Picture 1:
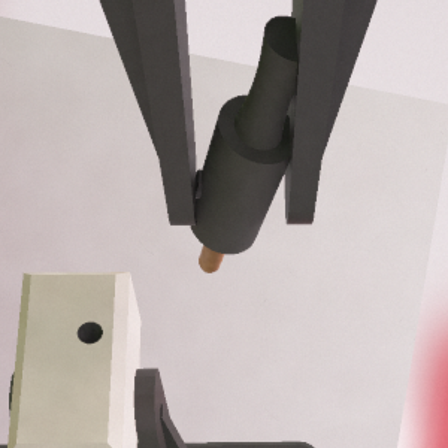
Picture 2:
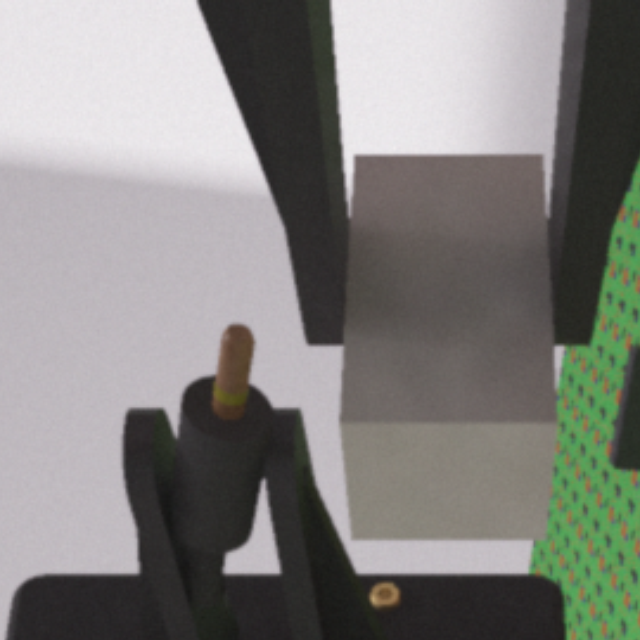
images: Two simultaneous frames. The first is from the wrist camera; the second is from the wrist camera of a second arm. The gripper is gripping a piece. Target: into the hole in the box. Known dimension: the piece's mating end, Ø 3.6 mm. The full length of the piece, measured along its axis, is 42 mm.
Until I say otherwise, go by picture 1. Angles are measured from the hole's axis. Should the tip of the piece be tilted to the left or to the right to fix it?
The tip should be tilted to the right.
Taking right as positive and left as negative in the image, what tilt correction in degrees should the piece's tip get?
15°
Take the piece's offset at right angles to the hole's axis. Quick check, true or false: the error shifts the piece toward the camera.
False
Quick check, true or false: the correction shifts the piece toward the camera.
True
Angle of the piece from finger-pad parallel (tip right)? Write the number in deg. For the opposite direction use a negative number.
-16
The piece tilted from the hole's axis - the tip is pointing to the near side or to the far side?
far side
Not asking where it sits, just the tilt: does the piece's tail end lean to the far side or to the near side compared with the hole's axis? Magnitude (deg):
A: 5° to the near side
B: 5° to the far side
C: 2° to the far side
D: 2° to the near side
A
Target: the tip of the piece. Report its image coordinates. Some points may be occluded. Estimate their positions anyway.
(207, 266)
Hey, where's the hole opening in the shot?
(90, 332)
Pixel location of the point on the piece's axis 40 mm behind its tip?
(285, 53)
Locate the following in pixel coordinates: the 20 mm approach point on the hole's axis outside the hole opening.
(61, 248)
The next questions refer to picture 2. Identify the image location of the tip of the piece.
(239, 331)
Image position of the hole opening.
(416, 389)
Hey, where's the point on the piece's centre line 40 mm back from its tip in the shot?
(202, 579)
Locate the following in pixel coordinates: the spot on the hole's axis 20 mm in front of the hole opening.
(420, 527)
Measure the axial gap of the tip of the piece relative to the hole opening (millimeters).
2 mm
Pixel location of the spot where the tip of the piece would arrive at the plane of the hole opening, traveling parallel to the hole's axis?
(236, 314)
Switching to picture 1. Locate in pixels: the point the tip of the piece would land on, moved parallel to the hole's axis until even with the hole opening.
(208, 274)
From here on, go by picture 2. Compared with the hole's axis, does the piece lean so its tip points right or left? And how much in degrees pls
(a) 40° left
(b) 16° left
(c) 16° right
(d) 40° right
c
